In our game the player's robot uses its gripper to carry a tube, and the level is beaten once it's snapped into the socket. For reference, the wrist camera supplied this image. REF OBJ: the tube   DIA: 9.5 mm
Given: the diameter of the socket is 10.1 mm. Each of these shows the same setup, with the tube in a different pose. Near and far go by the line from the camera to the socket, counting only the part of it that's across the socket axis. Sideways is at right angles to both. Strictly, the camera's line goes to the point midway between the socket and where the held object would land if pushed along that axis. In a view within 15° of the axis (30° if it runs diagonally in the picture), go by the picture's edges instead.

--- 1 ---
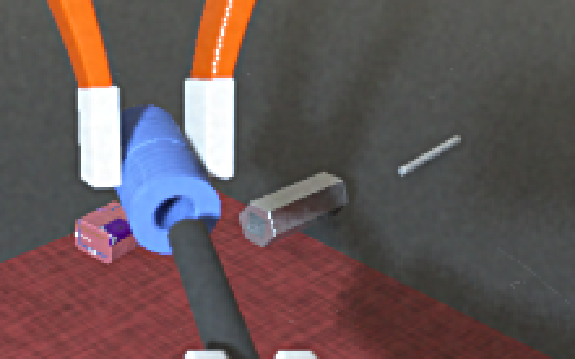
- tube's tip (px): [187, 233]
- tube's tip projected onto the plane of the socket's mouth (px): [175, 210]

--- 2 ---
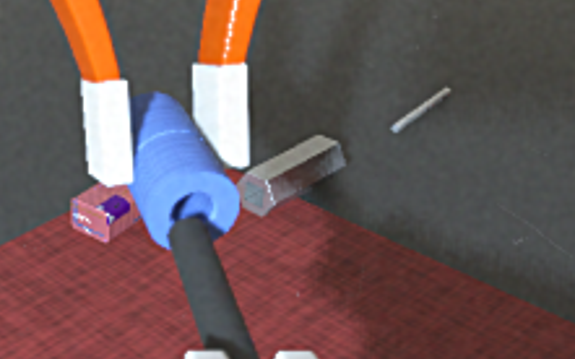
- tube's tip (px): [187, 233]
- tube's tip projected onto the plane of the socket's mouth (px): [182, 225]

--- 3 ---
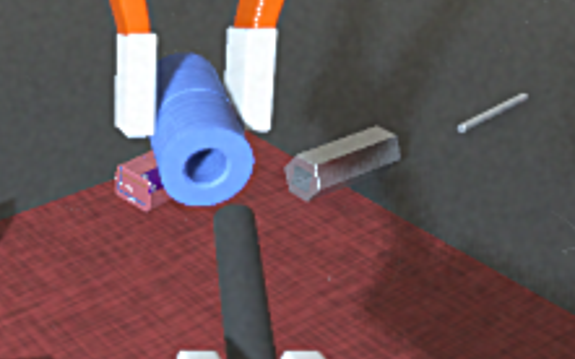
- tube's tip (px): [233, 219]
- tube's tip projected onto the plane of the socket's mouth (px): [219, 180]

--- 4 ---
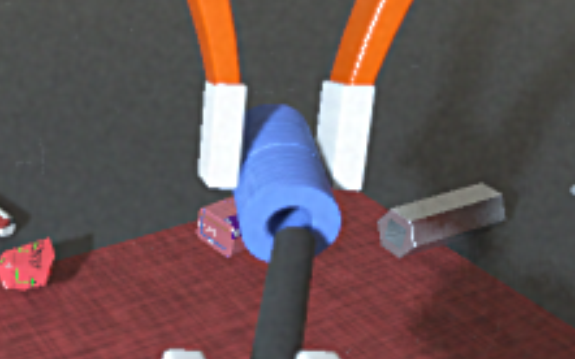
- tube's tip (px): [294, 243]
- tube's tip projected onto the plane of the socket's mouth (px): [291, 232]

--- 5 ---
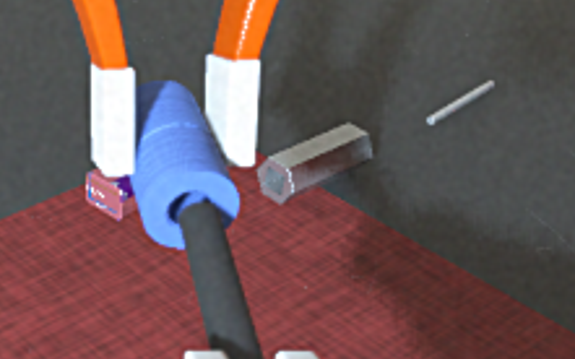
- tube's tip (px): [199, 217]
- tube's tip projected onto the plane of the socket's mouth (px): [197, 213]

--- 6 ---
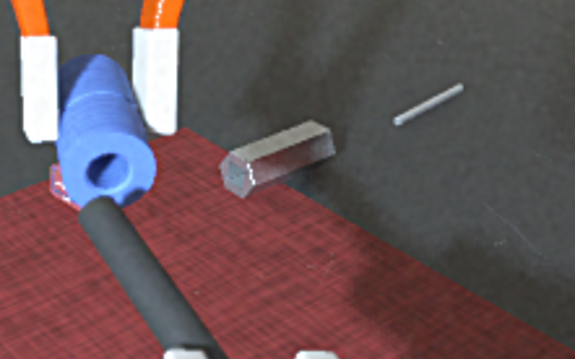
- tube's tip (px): [96, 211]
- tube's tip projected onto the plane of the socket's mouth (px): [88, 173]

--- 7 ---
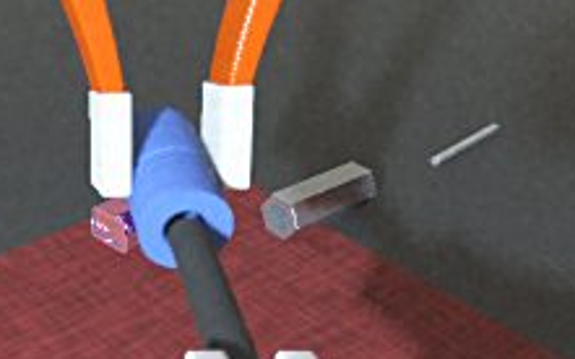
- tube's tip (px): [187, 233]
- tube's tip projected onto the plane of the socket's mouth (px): [185, 230]

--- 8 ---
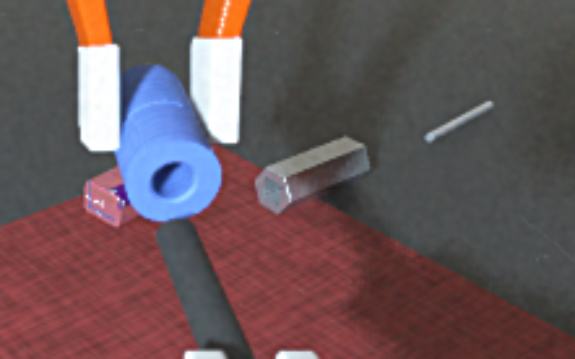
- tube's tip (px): [175, 233]
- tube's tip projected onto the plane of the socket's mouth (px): [169, 215]
